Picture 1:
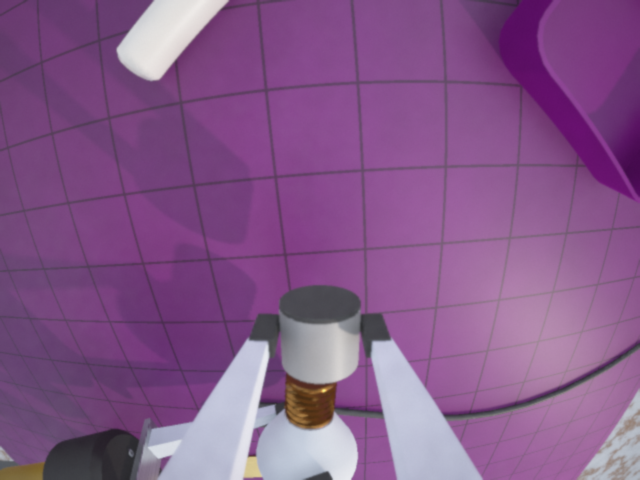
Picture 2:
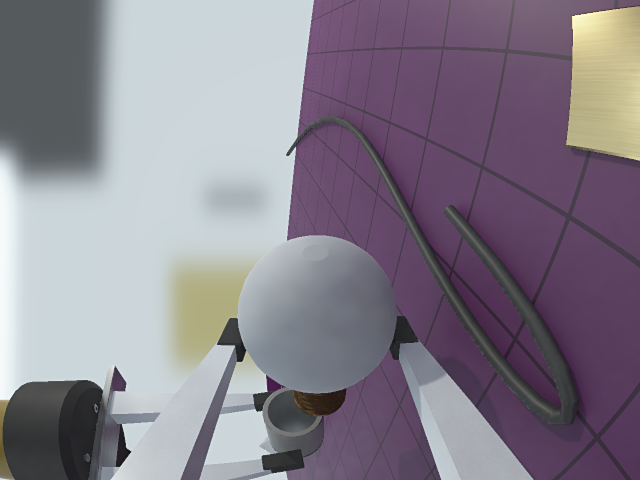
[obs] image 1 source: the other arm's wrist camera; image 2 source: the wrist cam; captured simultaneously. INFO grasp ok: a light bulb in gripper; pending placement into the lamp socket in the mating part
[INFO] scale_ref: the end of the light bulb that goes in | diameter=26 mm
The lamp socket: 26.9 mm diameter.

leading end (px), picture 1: x=311, y=374
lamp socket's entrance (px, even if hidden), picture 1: x=320, y=361
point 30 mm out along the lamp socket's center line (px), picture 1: x=320, y=411
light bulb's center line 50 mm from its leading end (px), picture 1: x=307, y=444
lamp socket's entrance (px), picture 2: x=292, y=410
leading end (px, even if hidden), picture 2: x=319, y=394
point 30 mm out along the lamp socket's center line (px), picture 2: x=288, y=378
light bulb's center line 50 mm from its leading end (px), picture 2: x=317, y=330
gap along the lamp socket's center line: 17.7 mm
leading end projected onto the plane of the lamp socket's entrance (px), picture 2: x=320, y=412
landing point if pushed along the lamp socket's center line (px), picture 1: x=310, y=344

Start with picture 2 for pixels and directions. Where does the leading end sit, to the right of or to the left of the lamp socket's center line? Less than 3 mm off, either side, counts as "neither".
right

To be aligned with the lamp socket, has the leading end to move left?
yes

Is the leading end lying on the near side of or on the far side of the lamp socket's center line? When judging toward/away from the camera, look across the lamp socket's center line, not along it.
near side

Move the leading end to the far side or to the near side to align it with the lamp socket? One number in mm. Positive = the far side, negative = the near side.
2.4

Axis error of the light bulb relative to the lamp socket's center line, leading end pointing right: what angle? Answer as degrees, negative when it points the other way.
0

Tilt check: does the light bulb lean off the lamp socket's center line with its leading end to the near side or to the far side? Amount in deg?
far side, 4 degrees

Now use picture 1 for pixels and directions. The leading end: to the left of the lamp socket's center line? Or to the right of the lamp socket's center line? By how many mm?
left, 4.0 mm
